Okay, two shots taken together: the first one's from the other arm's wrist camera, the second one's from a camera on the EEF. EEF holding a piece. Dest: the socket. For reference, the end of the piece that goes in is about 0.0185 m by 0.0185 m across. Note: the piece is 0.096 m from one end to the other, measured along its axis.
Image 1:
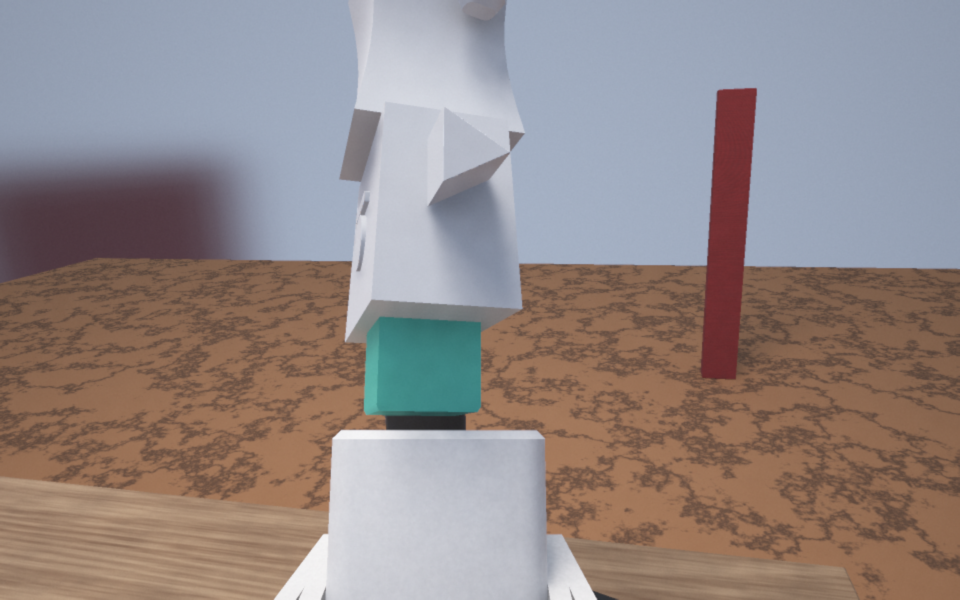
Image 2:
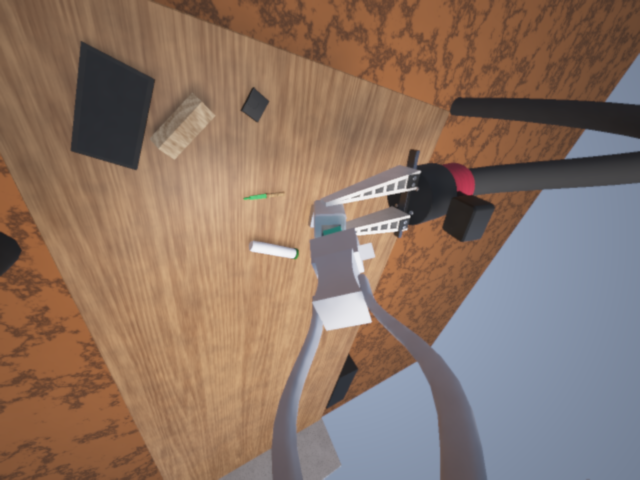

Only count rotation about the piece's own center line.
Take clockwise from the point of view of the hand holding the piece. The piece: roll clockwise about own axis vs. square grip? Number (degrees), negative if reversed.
15
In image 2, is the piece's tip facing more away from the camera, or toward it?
away
